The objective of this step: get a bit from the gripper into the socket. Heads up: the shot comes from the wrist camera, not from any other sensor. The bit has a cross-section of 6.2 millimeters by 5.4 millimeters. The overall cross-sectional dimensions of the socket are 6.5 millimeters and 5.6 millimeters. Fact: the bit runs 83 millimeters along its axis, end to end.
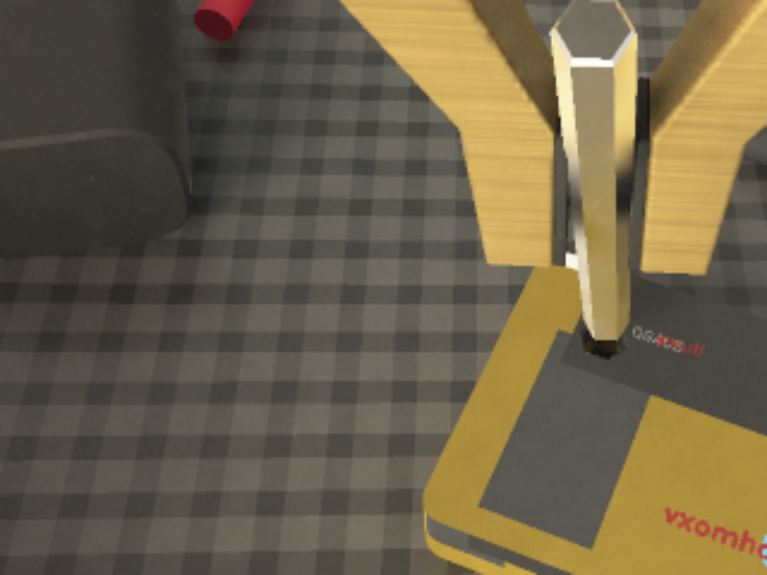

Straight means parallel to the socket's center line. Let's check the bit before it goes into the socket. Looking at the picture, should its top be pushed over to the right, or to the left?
Right
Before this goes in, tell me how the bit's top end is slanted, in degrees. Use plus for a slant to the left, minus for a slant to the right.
+3°
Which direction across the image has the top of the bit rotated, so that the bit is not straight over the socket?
Left
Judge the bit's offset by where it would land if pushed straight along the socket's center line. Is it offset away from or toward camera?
Toward
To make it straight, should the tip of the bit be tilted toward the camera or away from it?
The tip should be tilted 19° toward the camera.
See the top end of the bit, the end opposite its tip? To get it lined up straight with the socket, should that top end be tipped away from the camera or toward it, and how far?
Away from the camera, 19 degrees.
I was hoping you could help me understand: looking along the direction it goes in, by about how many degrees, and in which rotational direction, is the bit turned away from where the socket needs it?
18° counterclockwise
